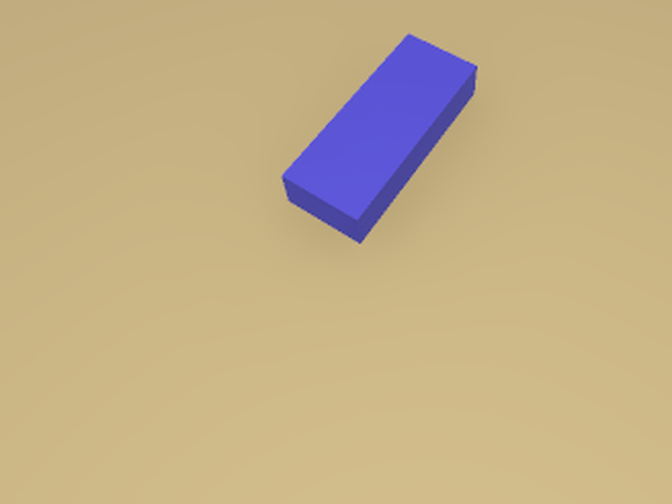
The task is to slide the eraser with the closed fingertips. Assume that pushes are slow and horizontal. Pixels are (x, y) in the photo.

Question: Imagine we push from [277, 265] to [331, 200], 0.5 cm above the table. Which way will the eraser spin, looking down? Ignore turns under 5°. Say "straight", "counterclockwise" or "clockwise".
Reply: straight
